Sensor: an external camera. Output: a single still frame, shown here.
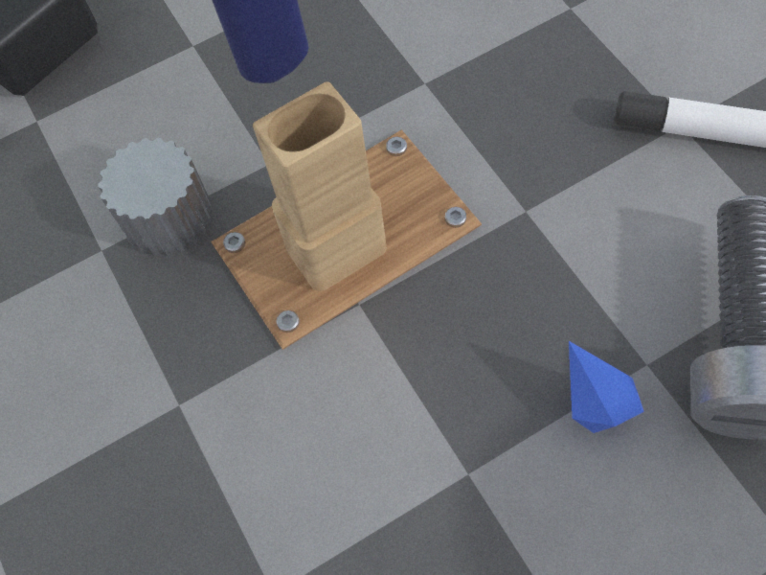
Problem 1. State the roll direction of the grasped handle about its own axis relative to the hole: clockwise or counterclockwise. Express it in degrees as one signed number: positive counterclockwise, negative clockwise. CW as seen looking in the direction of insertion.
+1
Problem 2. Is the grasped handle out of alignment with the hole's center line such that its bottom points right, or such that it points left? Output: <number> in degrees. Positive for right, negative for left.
+2
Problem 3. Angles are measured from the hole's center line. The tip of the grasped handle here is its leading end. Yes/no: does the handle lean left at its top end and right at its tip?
yes
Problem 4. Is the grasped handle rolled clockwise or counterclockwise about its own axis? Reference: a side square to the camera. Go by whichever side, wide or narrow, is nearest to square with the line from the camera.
Counterclockwise
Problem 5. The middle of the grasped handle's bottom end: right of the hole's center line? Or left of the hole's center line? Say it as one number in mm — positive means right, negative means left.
-3.5
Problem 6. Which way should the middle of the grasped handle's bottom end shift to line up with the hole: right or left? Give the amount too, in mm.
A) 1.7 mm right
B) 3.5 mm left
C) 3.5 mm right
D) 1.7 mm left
C
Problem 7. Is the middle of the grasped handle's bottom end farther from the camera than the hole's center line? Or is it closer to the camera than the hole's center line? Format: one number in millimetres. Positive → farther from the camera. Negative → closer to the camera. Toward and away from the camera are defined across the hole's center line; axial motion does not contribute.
+7.3
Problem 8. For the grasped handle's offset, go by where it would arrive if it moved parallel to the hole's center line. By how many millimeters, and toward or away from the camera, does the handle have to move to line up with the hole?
7.3 mm toward the camera.
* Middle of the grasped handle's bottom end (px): [276, 67]
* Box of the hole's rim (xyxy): [267, 93, 344, 151]
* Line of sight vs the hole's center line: 38°
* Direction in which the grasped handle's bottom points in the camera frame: [0.09, 0.40, 0.91]
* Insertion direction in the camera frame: [0.07, 0.44, 0.90]
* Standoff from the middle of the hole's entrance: 12.1 mm
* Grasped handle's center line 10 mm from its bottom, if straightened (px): [268, 36]
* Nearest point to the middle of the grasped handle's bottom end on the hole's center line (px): [298, 88]
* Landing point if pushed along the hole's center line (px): [286, 101]
